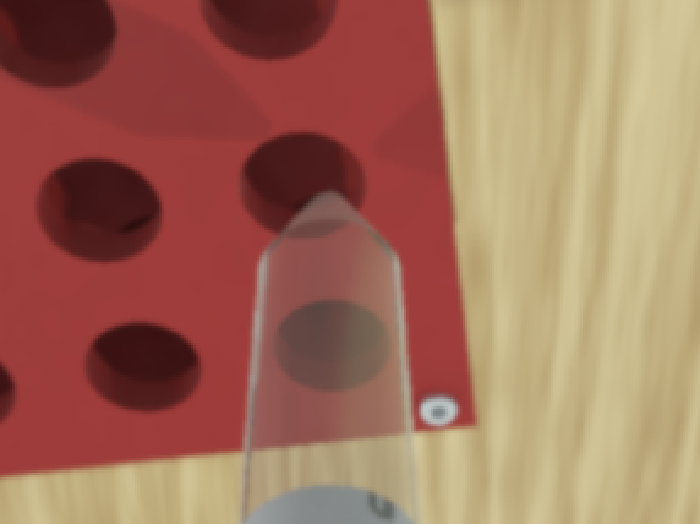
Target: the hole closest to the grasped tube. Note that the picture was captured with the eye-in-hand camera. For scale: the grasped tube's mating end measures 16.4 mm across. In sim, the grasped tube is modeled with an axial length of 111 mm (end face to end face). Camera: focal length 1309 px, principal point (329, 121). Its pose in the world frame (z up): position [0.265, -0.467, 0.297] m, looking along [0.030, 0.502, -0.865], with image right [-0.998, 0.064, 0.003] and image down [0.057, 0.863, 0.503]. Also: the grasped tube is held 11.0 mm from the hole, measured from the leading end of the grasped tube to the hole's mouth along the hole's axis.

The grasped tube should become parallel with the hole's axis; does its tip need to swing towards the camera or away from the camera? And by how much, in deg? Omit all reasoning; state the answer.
0°
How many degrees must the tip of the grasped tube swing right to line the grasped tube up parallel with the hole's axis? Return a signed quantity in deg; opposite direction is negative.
0
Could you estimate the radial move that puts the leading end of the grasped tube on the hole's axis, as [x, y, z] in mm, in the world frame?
[3.8, 4.0, 0.0]
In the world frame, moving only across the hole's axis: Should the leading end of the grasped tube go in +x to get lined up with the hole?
yes
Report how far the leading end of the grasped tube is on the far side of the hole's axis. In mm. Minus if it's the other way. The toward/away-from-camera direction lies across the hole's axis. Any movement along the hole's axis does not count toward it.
-4
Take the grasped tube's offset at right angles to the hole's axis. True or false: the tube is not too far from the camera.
True
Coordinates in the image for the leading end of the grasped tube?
(329, 206)
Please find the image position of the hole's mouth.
(302, 186)
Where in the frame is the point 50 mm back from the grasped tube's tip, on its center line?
(329, 510)
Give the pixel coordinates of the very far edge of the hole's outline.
(302, 239)
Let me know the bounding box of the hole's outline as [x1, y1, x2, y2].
[238, 131, 366, 239]
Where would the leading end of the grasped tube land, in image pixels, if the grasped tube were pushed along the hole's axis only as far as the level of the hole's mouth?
(329, 159)
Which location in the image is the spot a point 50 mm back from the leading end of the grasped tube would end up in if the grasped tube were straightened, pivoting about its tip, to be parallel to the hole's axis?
(330, 510)
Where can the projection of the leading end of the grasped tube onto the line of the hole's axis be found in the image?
(301, 234)
